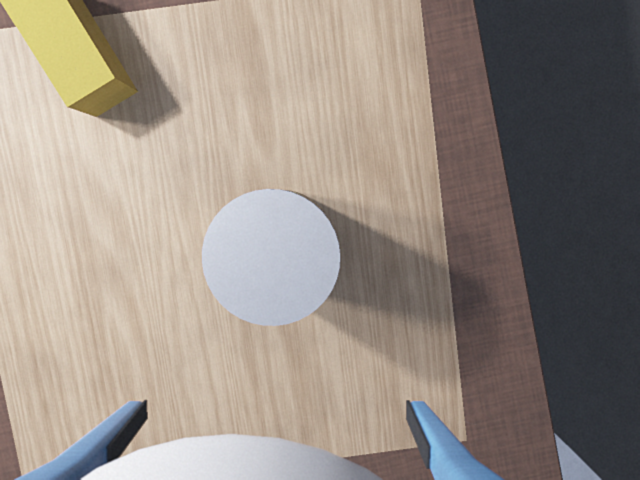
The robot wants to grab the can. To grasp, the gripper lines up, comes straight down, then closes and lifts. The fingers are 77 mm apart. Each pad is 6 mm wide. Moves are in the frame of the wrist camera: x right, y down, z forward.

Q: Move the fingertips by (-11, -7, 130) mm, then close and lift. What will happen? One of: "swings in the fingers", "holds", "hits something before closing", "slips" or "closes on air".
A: slips
